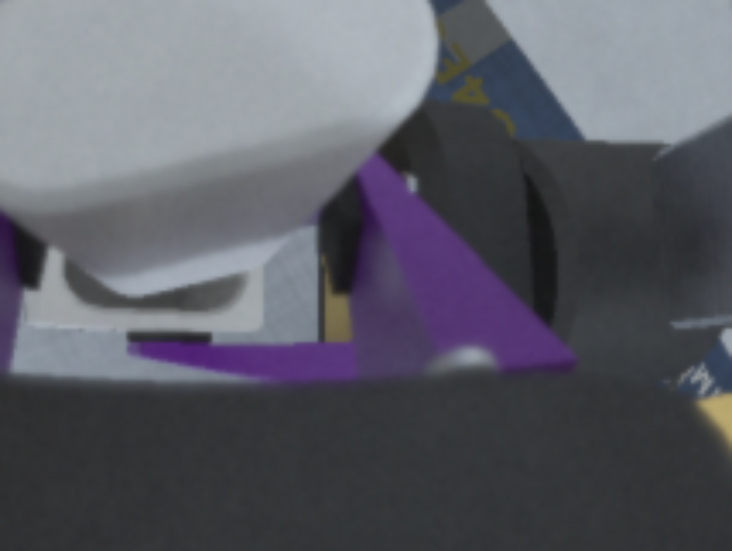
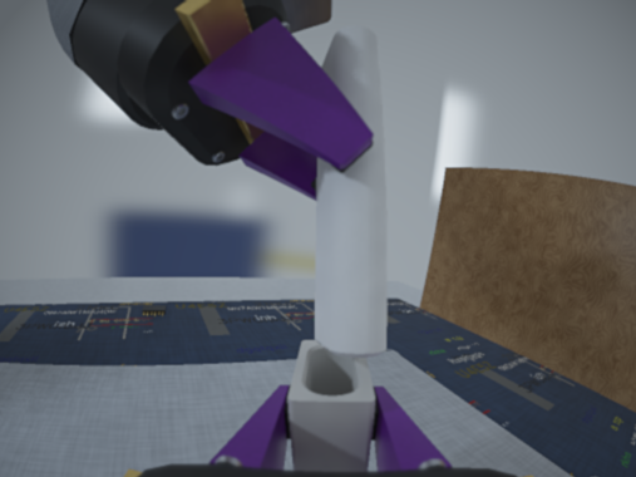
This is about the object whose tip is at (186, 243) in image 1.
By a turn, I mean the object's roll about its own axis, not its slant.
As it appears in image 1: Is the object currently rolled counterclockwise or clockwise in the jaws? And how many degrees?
Counterclockwise, 14.8°

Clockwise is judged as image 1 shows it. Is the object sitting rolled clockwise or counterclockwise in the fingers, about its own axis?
Counterclockwise
